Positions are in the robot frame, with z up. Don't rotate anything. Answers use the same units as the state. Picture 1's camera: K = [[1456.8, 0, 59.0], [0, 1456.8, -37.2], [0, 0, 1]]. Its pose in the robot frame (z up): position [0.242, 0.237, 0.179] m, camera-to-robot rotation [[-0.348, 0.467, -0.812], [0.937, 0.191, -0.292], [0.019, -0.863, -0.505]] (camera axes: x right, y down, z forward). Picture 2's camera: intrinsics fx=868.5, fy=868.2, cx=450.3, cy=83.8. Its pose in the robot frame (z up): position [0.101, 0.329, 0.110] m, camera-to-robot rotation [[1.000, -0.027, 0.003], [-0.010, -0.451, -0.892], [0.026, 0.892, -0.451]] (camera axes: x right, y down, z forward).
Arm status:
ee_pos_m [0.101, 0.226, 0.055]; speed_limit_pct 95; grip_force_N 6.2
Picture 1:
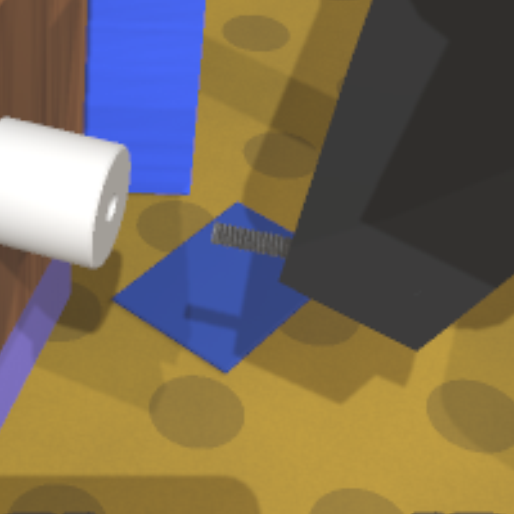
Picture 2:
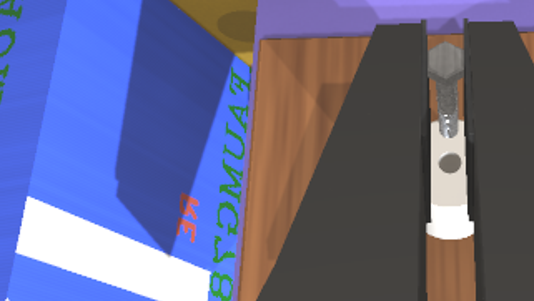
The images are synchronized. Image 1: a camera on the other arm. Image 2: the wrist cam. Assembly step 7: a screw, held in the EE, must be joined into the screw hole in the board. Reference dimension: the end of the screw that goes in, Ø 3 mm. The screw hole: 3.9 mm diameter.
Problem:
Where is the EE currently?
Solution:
[0.101, 0.226, 0.055]
